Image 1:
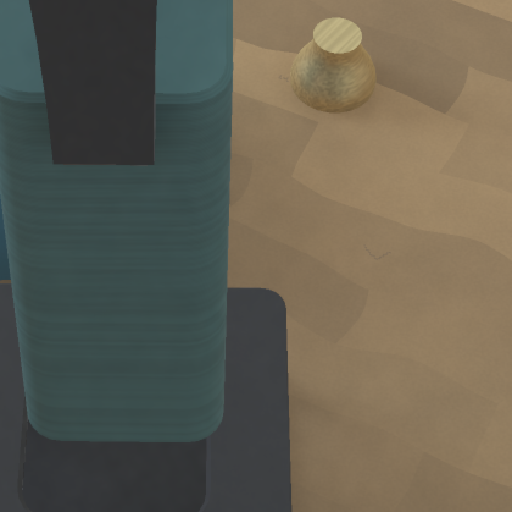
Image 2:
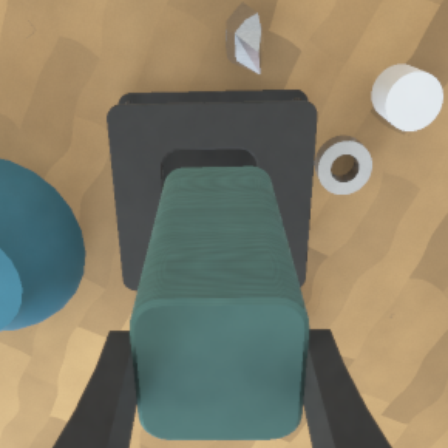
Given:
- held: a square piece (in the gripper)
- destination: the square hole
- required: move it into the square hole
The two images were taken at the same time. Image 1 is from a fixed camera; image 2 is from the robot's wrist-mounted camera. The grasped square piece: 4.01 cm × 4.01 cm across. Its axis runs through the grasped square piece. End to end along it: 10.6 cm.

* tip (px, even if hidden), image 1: (127, 360)
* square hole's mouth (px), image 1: (116, 439)
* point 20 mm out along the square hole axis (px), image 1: (114, 390)
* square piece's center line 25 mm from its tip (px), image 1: (124, 291)
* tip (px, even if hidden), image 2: (218, 218)
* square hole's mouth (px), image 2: (210, 197)
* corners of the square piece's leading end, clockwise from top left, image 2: (166, 170), (268, 168), (265, 262), (171, 264)
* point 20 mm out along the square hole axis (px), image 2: (209, 211)
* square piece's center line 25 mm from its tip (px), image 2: (218, 243)
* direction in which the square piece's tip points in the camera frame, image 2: [0.02, -0.52, 0.85]
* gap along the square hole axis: 37.2 mm
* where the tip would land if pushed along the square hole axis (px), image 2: (218, 190)
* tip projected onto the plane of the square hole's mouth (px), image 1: (129, 453)
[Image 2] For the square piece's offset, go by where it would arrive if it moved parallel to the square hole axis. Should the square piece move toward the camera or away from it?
away
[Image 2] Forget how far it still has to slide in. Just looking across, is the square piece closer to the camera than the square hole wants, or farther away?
closer
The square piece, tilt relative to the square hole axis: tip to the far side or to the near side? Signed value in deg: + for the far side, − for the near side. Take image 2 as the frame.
-1
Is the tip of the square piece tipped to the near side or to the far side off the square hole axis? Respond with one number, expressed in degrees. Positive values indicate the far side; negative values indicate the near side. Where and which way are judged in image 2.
-1
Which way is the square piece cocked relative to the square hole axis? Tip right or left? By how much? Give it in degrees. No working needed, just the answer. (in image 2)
1° left
